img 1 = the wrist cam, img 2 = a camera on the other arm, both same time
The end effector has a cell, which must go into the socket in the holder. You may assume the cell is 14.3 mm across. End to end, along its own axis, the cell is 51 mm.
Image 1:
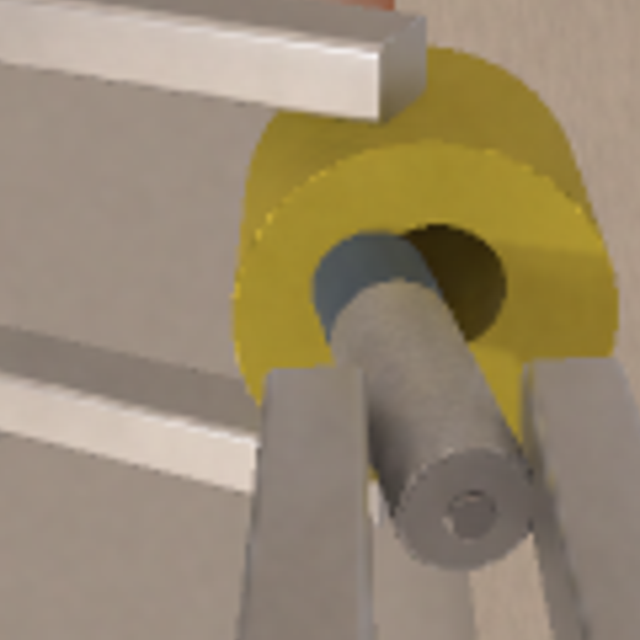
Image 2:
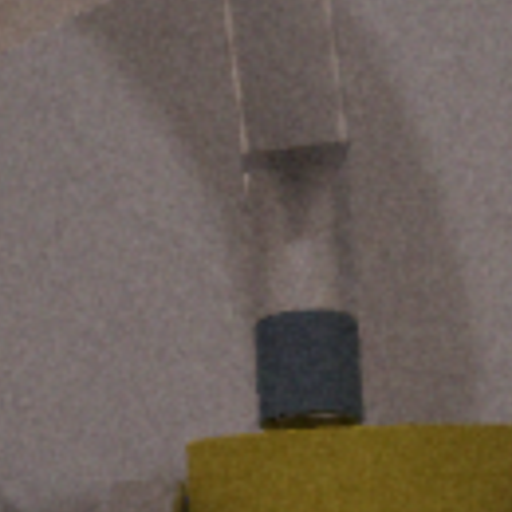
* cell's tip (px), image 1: (369, 284)
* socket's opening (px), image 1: (436, 289)
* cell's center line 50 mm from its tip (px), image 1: (469, 512)
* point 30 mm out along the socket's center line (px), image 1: (452, 414)
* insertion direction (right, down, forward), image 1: [-0.03, -0.46, 0.89]
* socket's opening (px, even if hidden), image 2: (321, 437)
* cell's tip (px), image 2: (311, 425)
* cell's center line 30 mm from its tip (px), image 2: (300, 215)
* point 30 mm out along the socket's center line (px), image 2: (311, 225)
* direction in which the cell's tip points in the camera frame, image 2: [0.05, 0.98, -0.18]
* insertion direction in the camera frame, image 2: [0.05, 1.00, -0.02]
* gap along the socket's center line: 1.2 mm
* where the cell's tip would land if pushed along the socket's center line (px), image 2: (312, 434)
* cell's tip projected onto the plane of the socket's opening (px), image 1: (369, 279)
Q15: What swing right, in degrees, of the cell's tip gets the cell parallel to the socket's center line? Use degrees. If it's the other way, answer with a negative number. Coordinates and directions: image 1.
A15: 10
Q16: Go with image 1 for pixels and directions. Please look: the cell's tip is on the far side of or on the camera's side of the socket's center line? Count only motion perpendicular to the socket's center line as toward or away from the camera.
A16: camera's side
